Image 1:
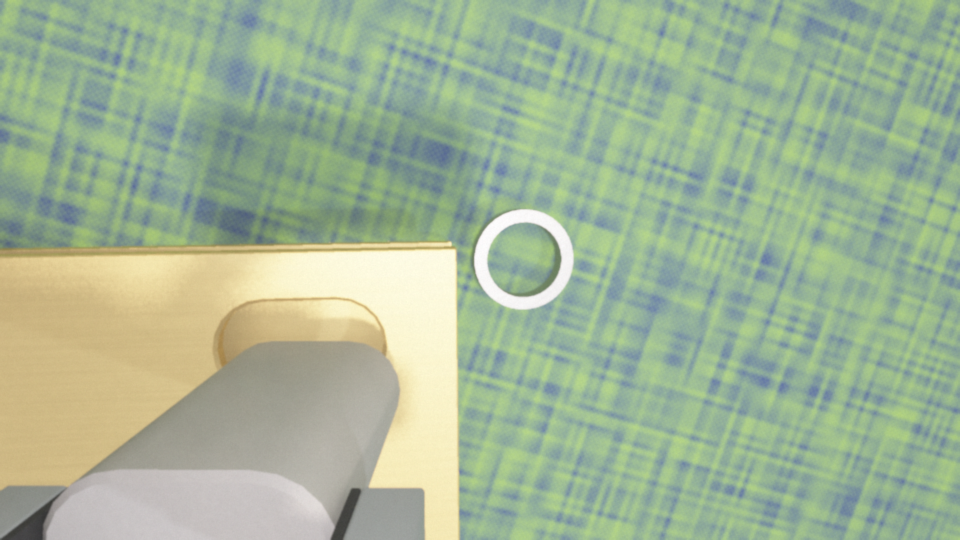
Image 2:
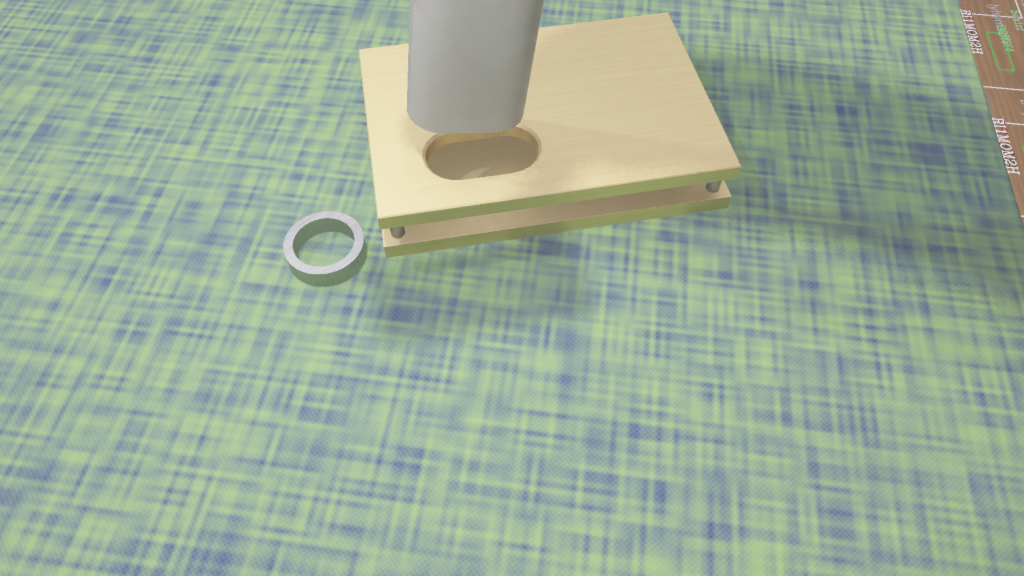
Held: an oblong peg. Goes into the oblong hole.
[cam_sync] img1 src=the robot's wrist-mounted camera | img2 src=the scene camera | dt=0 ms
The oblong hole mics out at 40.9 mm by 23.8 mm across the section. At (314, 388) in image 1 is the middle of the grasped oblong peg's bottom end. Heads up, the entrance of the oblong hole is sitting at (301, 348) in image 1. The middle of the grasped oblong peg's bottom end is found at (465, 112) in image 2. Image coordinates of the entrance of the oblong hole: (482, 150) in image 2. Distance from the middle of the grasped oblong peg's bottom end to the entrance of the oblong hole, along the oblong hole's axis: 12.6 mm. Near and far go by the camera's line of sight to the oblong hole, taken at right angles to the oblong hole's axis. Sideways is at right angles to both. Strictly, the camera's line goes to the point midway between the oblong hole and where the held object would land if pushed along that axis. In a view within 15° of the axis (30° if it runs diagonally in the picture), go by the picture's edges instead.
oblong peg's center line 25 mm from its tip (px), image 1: (282, 429)
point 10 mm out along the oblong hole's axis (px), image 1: (295, 358)
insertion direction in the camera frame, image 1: [-0.13, -0.13, 0.98]
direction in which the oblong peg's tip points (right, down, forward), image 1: [0.01, -0.16, 0.99]
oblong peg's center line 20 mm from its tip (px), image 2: (470, 64)
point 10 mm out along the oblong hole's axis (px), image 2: (481, 129)
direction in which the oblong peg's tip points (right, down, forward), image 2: [-0.13, 0.60, 0.79]
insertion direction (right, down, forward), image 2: [0.00, 0.57, 0.82]
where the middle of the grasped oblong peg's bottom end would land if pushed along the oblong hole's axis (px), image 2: (467, 138)
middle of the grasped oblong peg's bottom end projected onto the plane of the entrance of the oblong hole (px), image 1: (320, 373)
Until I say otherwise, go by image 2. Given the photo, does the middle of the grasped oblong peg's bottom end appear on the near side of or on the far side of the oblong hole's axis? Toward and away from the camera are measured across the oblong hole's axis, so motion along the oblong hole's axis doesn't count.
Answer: far side
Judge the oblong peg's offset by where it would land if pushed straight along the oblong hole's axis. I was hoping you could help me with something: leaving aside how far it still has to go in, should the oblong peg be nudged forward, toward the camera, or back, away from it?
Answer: forward
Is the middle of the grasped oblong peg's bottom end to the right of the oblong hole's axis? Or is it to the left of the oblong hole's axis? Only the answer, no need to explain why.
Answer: left
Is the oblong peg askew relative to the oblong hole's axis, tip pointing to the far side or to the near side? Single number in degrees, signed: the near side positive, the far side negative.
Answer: +2.3
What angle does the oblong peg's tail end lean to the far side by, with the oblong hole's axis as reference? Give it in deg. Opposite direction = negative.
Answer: +2.3
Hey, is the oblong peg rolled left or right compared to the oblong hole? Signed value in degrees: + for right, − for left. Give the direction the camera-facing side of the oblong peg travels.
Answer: -0.3
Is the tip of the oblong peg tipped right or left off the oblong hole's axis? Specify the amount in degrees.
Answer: 7.7° left
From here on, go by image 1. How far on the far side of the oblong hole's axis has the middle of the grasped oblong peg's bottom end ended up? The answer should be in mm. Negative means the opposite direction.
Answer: +4
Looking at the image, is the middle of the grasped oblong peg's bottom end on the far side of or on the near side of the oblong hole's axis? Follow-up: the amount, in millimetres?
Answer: 4 mm to the far side
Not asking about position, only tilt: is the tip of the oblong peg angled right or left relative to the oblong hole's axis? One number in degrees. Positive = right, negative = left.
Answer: +6.6
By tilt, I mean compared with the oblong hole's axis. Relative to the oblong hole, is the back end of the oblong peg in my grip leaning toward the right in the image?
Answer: No
